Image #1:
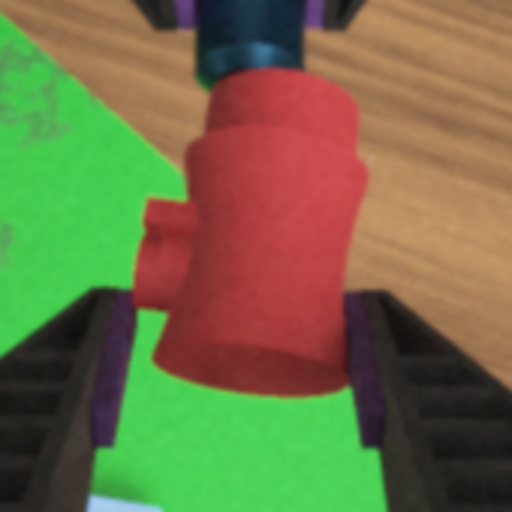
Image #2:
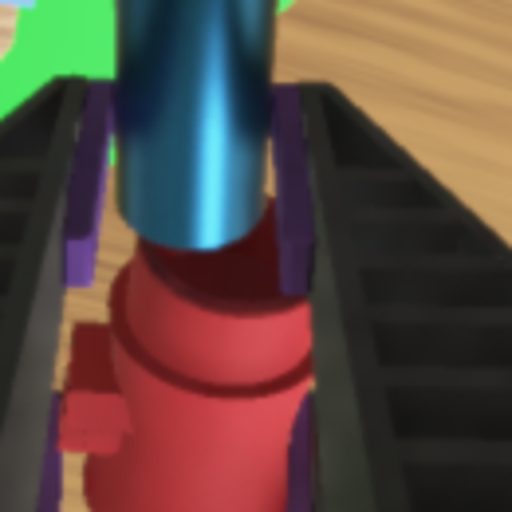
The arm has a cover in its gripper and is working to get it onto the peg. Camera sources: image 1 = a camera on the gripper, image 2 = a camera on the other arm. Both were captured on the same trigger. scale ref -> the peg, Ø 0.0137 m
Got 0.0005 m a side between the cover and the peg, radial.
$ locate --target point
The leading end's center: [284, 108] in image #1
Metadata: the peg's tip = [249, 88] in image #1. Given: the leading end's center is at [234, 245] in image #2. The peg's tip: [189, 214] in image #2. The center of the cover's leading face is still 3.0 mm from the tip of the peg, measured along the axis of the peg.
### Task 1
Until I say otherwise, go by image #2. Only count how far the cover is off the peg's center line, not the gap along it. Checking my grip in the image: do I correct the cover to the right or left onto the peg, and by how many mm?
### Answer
Left, 4.3 mm

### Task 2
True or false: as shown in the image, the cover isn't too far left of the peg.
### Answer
True

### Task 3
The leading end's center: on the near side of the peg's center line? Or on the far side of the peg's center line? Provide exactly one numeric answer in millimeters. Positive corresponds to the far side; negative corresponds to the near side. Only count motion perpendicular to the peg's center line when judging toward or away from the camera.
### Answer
-0.5

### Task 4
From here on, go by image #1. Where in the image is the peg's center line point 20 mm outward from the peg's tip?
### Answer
[247, 241]

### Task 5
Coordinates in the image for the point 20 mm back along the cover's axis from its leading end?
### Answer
[264, 262]

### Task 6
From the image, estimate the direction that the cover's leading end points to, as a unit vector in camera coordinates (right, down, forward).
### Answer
[0.12, -0.92, 0.36]

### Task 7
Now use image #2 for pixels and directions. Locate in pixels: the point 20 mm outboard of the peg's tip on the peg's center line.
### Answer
[185, 371]

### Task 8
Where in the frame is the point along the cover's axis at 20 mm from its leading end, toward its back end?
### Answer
[203, 396]

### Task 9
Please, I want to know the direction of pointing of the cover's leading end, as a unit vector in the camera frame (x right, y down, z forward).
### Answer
[0.16, -0.85, -0.51]

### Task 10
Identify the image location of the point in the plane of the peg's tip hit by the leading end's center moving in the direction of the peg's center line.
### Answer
[236, 220]

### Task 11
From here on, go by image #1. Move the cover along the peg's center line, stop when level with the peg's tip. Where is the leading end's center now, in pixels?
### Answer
[284, 86]
